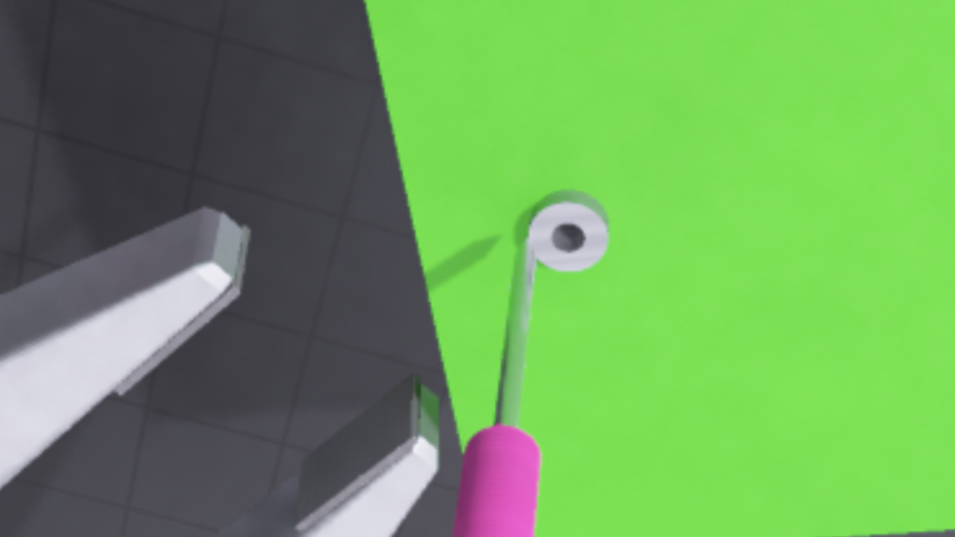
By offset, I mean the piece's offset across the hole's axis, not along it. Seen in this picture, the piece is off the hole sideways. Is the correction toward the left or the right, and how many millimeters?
Toward the right, 3.9 mm
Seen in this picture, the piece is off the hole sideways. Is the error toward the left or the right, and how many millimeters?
Toward the left, 3.9 mm
